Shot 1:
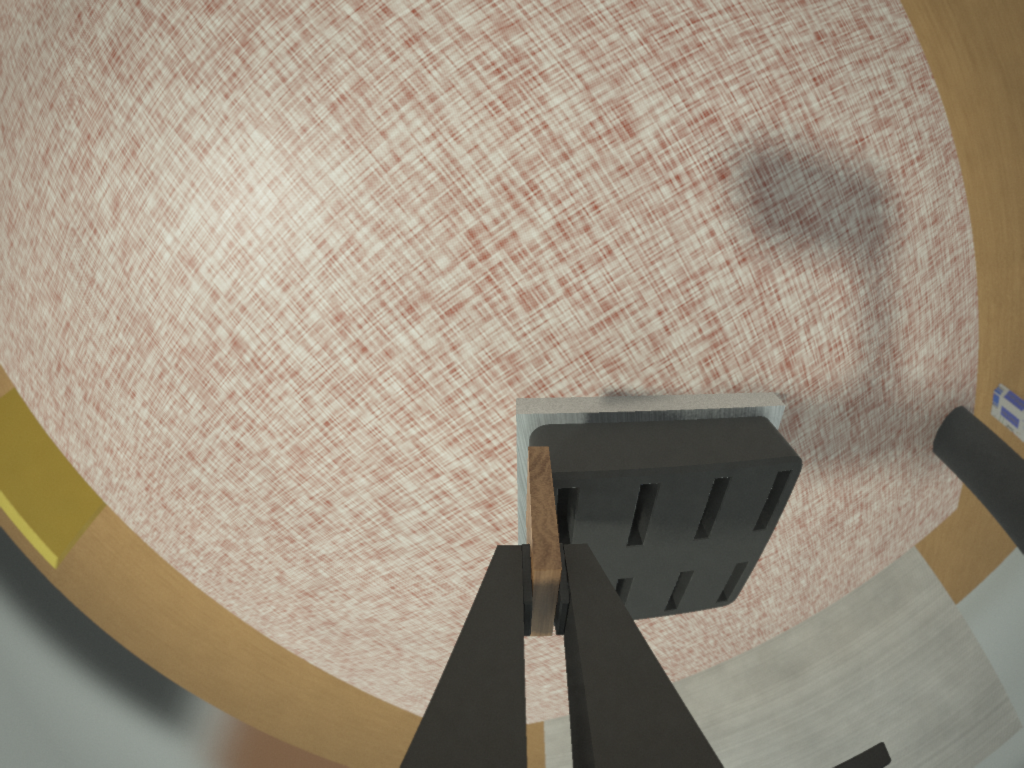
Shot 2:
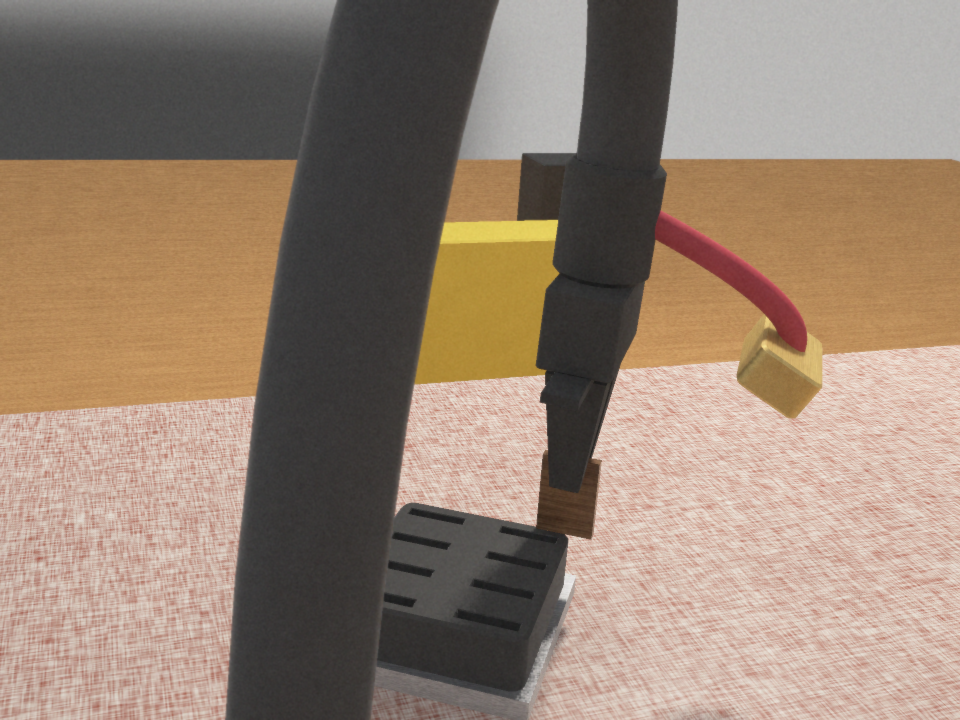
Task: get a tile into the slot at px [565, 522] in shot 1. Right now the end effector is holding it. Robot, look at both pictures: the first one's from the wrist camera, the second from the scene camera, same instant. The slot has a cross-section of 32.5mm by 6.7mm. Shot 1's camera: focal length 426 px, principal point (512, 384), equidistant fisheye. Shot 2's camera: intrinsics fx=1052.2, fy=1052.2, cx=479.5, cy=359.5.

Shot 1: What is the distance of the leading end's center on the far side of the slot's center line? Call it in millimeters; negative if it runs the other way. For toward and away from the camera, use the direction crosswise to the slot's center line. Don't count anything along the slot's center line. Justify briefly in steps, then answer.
Shot 1: leading end at (536, 485), slot at (565, 522)
Shot 2: leading end at (564, 531), slot at (528, 534)
Let g be the gap along the axis, d the offset away from shot 1's camera, and s the offset to the right in shot 1
s ≈ -8.5 mm
In shot 1 it looks -13.5 mm out along the axis: 0.73 g + 0.68 d + 0.03 s = -13.5
In shot 2 it looks 20.3 mm across the axis (right is positive): -1.0 d - 0.07 s = 20.3
Solving: g = 0.2 mm, d = -19.7 mm
Final answer: -19.7
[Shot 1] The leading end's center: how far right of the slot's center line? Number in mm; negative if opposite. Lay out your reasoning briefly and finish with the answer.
Leading end at (536, 485), slot at (565, 522)
Gap along the axis ≈ 0.2 mm
Pushed straight in, it lands at (536, 484)
Its miss has a component of 24.7 px left
Scale that way ≈ 2.91 px/mm
Offset = 24.7 / 2.91 = 8.5 mm
Final answer: -8.5
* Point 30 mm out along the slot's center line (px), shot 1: (574, 590)
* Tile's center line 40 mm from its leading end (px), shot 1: (542, 584)
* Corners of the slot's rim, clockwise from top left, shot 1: (558, 489), (578, 488), (571, 550), (554, 551)
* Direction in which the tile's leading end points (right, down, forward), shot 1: [0.00, -0.47, 0.88]
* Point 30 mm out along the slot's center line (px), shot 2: (532, 487)
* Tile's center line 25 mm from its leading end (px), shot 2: (568, 492)
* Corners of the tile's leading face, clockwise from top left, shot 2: (538, 523), (593, 534), (591, 540), (535, 528)
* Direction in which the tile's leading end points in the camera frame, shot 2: [-0.06, 0.93, 0.36]
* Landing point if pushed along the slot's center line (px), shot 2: (564, 531)
